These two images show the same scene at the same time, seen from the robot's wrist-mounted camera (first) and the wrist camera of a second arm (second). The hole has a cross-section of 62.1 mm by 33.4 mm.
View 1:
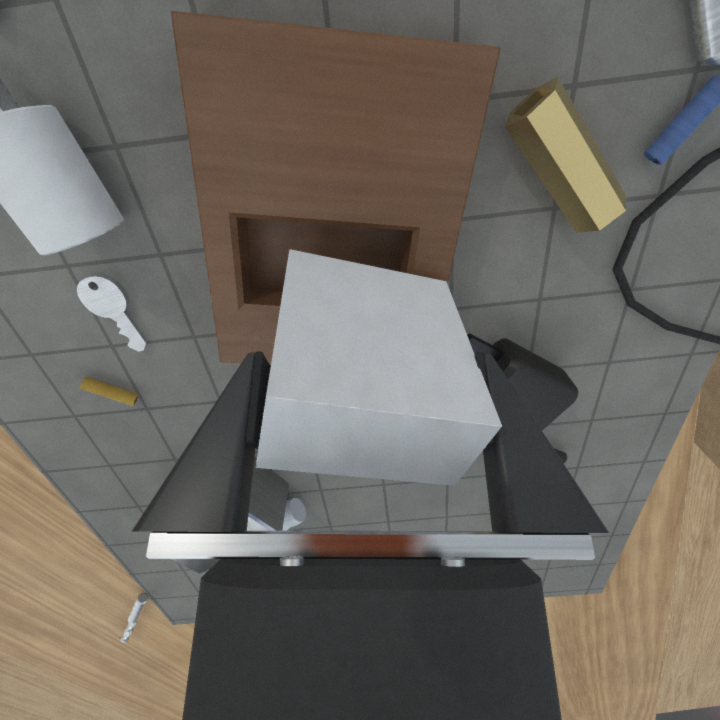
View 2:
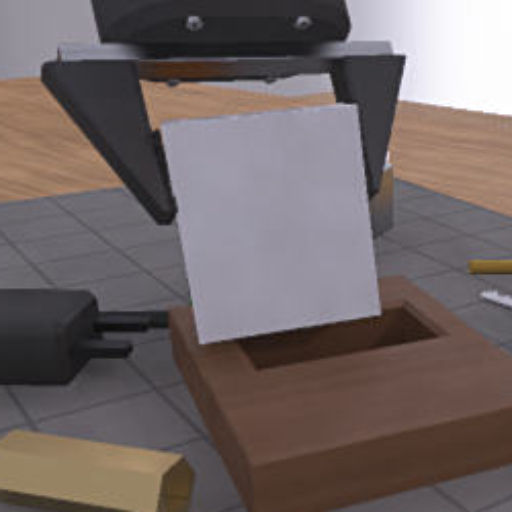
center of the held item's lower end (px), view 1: (360, 299)
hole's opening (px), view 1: (324, 271)
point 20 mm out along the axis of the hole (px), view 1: (320, 294)
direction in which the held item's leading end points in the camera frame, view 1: [-0.05, -0.68, 0.73]
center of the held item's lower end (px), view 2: (287, 318)
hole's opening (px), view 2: (337, 331)
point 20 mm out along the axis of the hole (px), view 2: (335, 274)
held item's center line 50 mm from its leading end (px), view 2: (265, 167)
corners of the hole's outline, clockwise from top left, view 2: (232, 328), (402, 301), (442, 334), (258, 367)
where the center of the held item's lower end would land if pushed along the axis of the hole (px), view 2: (288, 329)
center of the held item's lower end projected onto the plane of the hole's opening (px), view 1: (360, 294)
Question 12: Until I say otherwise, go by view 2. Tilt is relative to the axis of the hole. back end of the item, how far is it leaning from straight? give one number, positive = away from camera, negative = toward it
+7.1°
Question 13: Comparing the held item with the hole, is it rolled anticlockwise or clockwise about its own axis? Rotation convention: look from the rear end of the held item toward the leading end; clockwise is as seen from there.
clockwise
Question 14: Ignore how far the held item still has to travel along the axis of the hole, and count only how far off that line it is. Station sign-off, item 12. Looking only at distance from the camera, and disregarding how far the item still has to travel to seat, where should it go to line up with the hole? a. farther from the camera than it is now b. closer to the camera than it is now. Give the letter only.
b
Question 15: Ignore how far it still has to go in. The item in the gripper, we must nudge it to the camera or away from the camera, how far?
To the camera, 4 mm.
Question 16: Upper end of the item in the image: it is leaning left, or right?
left
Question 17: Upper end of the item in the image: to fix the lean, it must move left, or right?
right
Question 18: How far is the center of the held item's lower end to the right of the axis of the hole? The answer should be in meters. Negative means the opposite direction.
-0.016
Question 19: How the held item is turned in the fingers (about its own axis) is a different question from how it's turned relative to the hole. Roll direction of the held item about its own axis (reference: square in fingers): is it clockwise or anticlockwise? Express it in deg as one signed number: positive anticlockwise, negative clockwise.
-14.4
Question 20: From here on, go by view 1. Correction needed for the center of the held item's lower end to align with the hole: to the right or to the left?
left
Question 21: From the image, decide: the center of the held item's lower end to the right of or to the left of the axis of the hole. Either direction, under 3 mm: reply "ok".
right
